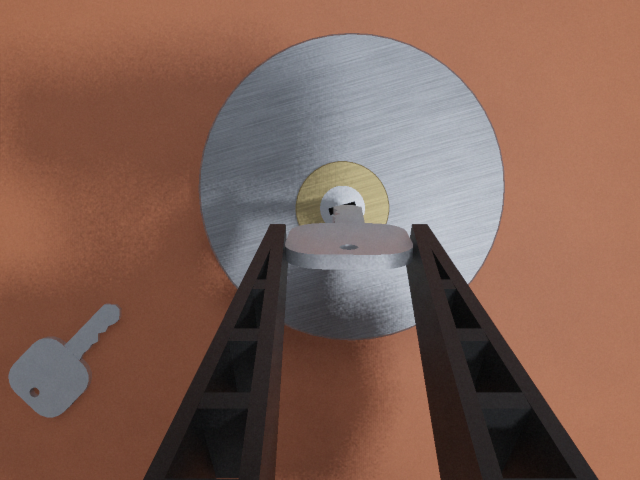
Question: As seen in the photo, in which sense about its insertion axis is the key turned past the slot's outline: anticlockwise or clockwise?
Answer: clockwise
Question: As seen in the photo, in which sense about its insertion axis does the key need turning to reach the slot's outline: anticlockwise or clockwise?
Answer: anticlockwise
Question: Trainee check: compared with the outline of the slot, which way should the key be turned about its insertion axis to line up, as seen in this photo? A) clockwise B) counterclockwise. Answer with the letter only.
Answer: B
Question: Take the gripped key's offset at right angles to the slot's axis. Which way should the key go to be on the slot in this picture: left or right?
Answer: left
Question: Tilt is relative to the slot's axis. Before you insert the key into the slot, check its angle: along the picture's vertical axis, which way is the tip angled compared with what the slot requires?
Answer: Up
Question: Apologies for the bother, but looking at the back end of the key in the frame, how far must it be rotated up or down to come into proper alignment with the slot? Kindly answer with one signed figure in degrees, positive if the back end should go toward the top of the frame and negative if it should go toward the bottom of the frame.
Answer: +11.9°
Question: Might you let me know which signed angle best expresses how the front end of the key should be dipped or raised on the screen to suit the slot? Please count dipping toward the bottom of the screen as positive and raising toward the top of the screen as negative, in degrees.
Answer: +11.9°
